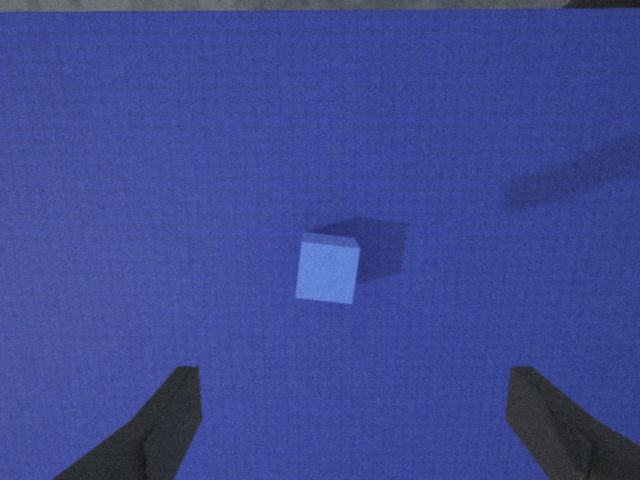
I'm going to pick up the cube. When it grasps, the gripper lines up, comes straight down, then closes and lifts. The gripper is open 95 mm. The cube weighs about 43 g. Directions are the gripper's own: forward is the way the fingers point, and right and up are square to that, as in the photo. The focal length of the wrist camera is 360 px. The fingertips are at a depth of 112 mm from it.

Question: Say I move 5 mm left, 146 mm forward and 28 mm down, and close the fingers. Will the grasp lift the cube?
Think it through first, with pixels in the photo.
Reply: Open fingertips: (262, 305) and (394, 305)
Their height above the table: 6 mm
Way in: clear.
Between the pads: nothing. They close 4 mm to the side of it.
Answer: No.

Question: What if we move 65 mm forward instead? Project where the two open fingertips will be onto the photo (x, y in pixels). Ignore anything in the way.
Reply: (244, 311) and (439, 311)

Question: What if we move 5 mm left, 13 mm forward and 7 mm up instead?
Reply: (197, 352) and (475, 352)

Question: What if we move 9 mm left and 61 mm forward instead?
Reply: (223, 315) and (422, 315)
